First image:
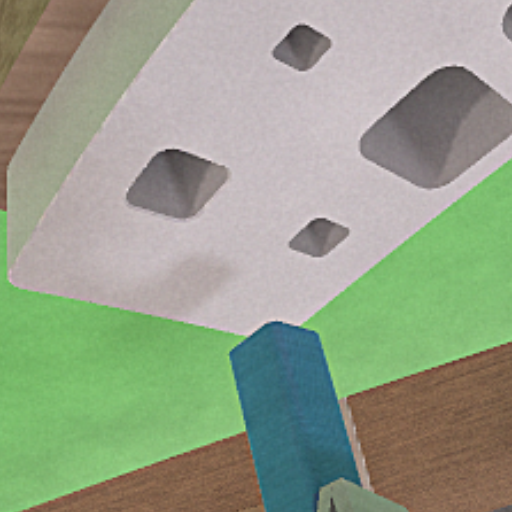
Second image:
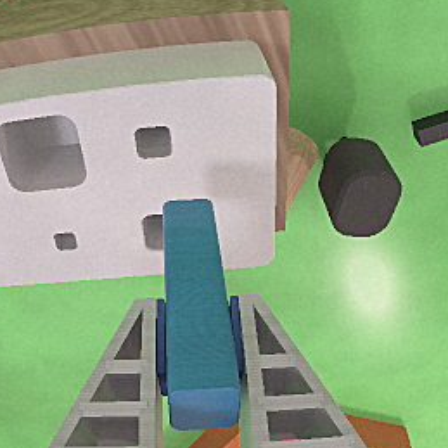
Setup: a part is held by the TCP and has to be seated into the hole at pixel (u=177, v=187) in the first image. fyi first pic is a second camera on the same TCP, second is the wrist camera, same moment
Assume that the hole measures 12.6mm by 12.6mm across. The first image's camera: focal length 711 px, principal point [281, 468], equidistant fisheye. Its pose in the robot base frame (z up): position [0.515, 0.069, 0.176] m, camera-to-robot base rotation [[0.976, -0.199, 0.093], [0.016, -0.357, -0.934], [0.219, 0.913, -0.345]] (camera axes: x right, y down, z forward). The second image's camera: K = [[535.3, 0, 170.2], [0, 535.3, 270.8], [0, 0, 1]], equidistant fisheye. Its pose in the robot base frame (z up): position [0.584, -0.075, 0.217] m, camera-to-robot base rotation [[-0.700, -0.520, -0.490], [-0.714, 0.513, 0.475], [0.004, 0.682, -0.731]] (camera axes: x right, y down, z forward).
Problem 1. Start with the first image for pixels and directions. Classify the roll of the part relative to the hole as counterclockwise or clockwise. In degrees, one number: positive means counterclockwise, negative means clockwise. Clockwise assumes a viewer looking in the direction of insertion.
-3
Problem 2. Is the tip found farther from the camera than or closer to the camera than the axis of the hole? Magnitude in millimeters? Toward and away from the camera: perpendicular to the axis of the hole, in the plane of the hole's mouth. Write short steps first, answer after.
The first image: tip at [273, 343], hole at [177, 187]
The second image: tip at [188, 219], hole at [166, 232]
Let g be the gap along the axis, d the offset away from the first image's camera, and s the offset to the right in the first image
s ≈ 8.8 mm
In the first image it looks 26.3 mm out along the axis: 0.72 g + 0.69 d - 0.04 s = 26.3
In the second image it looks -3.1 mm out along the axis: 0.63 g - 0.6 d - 0.5 s = -3.1
Solving: g = 19.5 mm, d = 18.3 mm
So: farther, 18.3 mm
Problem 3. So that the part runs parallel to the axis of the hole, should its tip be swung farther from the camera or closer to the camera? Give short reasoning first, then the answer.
If it were straight, the part would be seen about 60° from end-on
It's seen about 62° from end-on
Its back end leans 62 - 60 = 2° farther from the camera, so its tip points closer to the camera
So: farther
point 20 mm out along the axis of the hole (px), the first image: [198, 293]
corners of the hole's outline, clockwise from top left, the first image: [164, 146], [236, 172], [189, 224], [119, 203]
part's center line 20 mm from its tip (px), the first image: [304, 462]
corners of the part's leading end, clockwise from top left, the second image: [162, 200], [213, 197], [213, 237], [164, 240]
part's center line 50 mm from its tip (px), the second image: [204, 403]
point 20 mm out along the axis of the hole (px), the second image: [165, 283]
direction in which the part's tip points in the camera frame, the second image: [-0.03, -0.66, 0.75]
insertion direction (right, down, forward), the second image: [0.00, -0.68, 0.73]
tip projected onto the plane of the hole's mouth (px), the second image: [186, 173]
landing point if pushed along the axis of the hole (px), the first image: [248, 247]
